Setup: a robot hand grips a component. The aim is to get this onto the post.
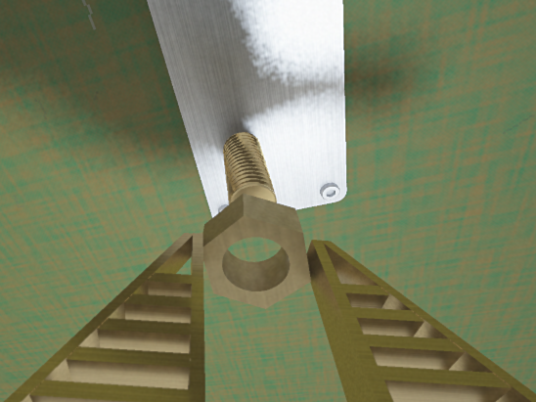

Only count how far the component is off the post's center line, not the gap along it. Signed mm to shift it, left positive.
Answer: -1.3 mm

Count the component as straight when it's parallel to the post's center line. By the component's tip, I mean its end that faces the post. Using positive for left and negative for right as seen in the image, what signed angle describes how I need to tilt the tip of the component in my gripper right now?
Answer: 3°

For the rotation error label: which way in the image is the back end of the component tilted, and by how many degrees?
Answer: Left, 3°

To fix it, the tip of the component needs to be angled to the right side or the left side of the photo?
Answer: It needs to be angled to the left side.

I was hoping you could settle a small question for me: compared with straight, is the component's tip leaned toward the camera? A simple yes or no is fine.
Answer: No
